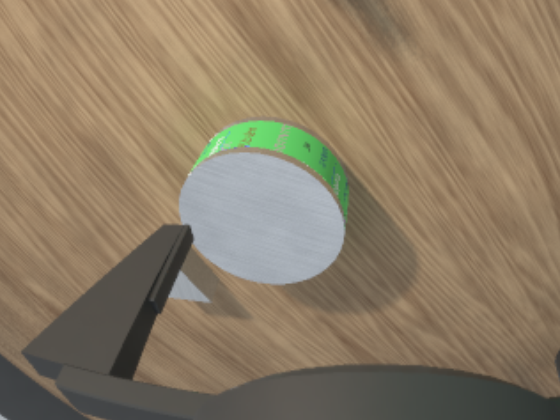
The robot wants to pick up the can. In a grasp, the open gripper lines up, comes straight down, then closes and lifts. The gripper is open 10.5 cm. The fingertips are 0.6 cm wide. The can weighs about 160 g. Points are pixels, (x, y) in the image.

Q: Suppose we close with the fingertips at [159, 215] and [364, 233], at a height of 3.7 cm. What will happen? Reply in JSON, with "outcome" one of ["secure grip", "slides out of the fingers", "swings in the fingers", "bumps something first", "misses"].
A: {"outcome": "misses"}
